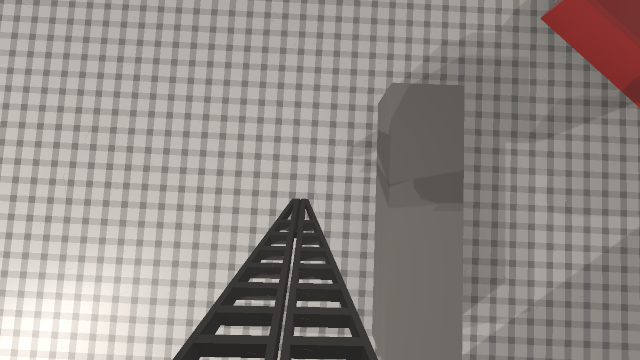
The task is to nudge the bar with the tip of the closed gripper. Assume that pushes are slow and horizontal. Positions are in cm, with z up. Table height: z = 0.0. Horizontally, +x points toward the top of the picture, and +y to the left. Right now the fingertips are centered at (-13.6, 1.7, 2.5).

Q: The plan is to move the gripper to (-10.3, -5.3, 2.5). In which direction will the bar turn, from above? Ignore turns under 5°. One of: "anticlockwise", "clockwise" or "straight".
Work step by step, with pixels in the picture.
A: The push goes from (300, 201) to (429, 141).
In the picture, it goes mostly right.
The center of mass is at (414, 219). Projected to the push's height, it's at (422, 221).
The push's line passes above the center of mass.
Pushing right, above the center of mass, turns it clockwise.
Answer: clockwise
